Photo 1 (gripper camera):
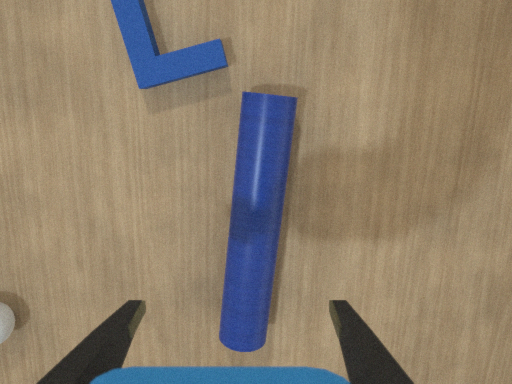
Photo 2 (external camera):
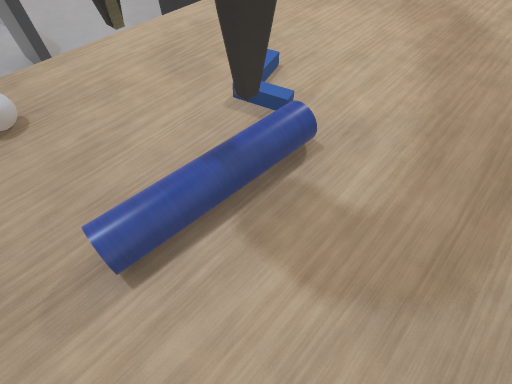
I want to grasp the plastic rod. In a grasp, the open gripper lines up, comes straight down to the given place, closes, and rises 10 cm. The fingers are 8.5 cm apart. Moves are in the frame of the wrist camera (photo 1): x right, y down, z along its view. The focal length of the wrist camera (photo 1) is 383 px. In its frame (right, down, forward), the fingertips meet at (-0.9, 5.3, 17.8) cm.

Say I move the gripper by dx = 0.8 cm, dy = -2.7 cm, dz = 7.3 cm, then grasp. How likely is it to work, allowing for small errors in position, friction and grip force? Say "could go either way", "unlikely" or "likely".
could go either way

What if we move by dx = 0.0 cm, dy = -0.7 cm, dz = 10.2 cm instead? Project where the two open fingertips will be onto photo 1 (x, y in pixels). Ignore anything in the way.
(186, 253) and (302, 253)
